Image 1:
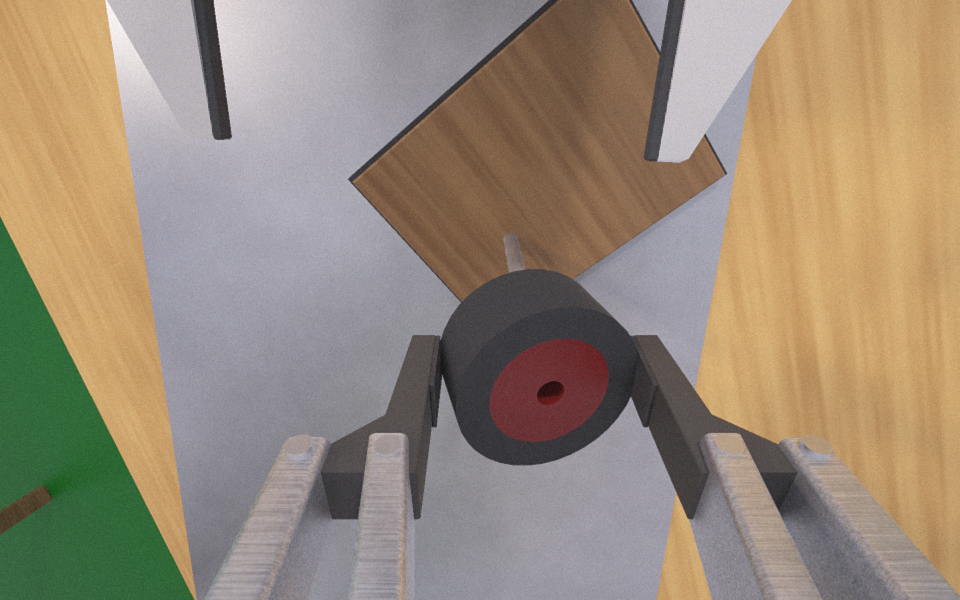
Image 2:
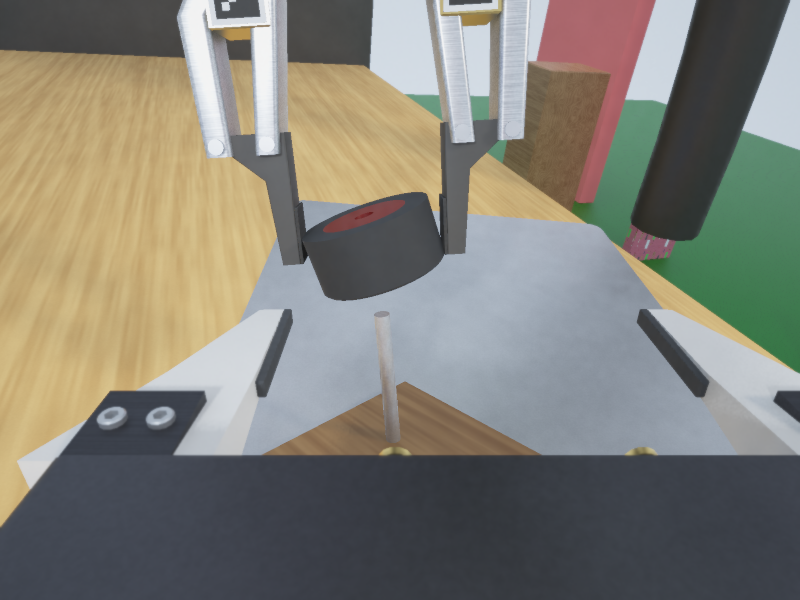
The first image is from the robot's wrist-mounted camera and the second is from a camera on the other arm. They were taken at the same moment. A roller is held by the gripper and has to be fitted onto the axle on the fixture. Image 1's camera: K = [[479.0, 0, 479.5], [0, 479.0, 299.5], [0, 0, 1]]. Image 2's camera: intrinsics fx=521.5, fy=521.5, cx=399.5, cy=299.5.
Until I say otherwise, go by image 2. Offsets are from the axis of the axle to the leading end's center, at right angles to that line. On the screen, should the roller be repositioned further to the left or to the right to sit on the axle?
It should be repositioned further to the left.
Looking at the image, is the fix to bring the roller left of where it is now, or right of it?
The fix is to bring it left.
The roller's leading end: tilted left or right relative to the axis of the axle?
right
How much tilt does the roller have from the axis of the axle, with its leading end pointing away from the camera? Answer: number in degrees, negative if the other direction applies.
-1.3
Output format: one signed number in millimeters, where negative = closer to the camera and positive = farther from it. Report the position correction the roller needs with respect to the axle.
-5.7
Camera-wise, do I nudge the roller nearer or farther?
nearer
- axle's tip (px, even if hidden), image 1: [524, 301]
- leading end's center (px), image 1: [520, 344]
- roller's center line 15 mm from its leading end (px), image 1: [541, 378]
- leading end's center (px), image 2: [384, 272]
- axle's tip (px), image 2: [381, 314]
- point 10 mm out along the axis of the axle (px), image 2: [379, 286]
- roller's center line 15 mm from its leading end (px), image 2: [369, 231]
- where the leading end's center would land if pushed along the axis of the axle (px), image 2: [387, 307]
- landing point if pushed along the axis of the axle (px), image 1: [516, 319]
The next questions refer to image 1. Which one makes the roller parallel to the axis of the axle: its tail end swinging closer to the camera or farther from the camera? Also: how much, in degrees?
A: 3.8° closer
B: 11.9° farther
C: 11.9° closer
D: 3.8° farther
A
